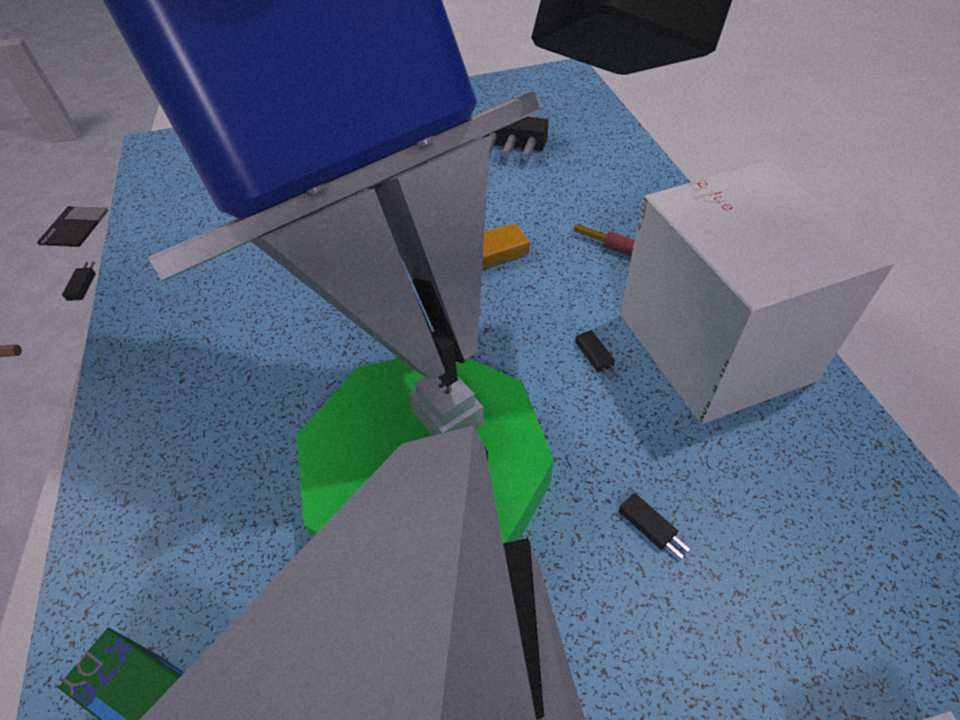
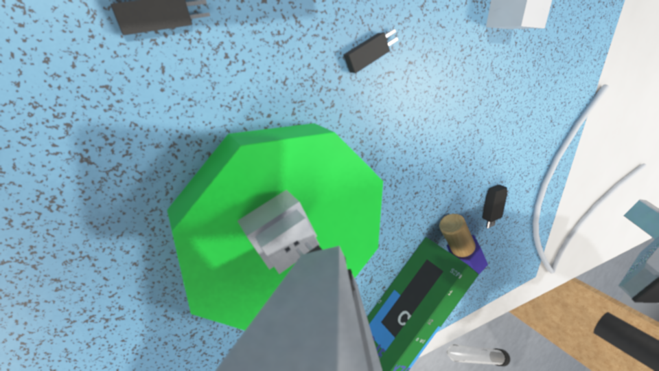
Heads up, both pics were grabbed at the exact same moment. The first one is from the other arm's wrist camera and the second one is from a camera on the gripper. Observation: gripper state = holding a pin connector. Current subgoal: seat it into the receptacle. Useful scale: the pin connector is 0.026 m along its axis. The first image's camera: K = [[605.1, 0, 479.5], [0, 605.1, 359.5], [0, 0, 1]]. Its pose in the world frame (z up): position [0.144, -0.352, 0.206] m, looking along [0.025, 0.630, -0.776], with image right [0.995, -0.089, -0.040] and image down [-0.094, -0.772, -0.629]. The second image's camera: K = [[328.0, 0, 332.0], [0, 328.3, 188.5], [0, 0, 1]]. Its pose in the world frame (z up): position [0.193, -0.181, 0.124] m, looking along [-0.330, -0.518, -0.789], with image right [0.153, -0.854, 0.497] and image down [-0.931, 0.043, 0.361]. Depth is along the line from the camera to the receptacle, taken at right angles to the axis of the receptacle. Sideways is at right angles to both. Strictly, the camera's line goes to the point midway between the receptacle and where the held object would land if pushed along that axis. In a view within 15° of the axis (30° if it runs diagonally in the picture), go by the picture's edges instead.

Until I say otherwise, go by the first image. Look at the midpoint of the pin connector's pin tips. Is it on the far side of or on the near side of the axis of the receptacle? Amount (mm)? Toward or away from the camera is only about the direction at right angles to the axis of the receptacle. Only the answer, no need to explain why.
2.2 mm to the near side

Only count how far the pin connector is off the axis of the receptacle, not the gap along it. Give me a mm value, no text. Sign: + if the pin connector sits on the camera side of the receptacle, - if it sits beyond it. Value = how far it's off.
2.2

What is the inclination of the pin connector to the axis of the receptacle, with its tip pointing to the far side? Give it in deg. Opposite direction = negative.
0

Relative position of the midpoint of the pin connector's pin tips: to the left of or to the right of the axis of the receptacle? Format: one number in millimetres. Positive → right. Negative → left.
+1.1

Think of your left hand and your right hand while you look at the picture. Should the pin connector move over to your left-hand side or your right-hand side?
It should move over to the left-hand side.
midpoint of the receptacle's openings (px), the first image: [443, 388]
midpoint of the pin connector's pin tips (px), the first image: [447, 388]
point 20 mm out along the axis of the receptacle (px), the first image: [438, 351]
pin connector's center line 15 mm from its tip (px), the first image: [443, 360]
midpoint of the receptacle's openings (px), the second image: [292, 246]
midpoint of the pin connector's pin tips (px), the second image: [301, 246]
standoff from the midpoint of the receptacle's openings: 2.7 mm
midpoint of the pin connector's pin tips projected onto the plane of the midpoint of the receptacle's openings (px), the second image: [298, 242]
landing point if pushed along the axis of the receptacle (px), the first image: [447, 392]
